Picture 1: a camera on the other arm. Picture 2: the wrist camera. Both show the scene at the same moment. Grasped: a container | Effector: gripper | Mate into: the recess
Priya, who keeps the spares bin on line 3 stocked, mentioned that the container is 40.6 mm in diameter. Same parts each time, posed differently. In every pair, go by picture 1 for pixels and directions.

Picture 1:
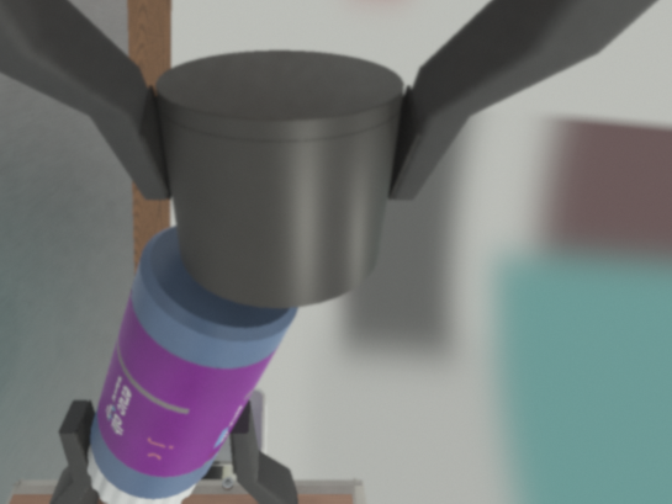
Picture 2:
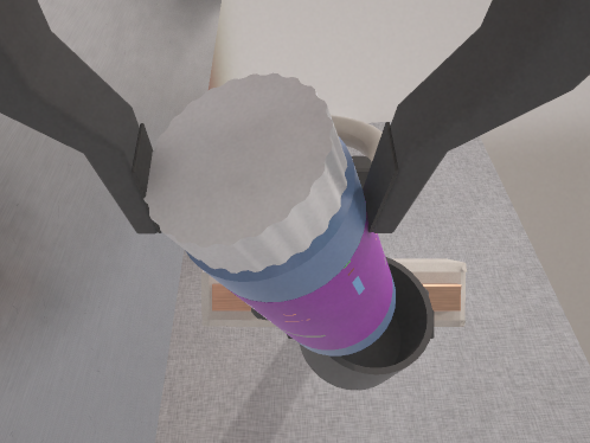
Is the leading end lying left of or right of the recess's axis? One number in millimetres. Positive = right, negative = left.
-13.1
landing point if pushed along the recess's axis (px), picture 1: (224,240)
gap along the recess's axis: 8.4 mm

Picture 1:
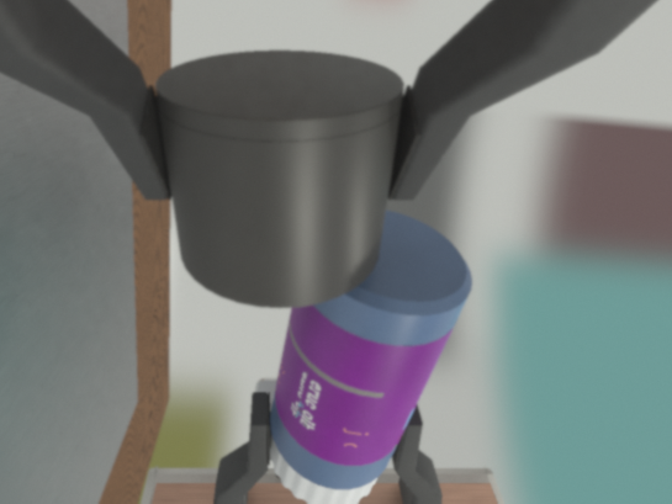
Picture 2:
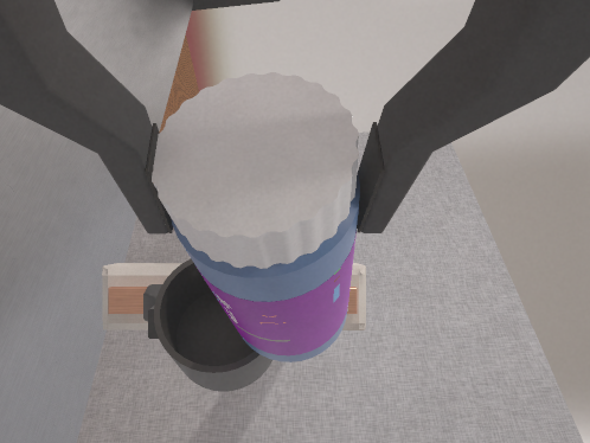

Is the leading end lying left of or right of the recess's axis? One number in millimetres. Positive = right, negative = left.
26.1
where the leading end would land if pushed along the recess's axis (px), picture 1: (391,236)
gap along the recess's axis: 3.5 mm
